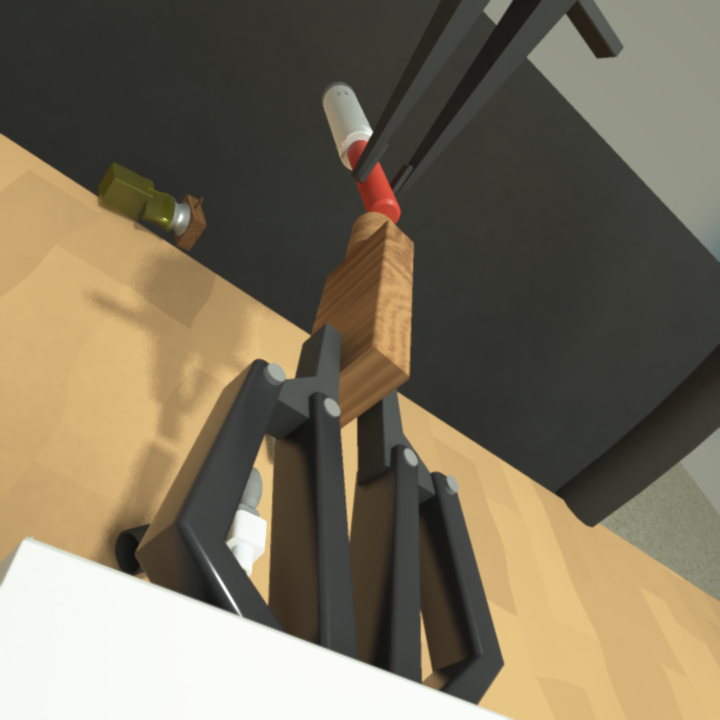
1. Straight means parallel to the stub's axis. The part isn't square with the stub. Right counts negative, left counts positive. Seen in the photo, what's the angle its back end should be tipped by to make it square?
-11°
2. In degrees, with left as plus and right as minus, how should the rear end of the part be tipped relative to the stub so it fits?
-11°
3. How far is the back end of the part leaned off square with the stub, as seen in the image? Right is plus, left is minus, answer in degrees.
-11°
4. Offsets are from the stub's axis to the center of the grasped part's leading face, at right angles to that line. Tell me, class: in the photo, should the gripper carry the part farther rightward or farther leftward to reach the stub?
It should carry it farther rightward.
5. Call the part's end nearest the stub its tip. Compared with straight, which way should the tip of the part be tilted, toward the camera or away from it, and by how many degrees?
Toward the camera, 9°
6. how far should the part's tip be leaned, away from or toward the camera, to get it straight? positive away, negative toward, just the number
-9°
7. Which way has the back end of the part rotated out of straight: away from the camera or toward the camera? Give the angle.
Toward the camera, 9°
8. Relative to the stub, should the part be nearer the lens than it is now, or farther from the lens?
Nearer
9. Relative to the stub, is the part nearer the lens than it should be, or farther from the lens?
Farther
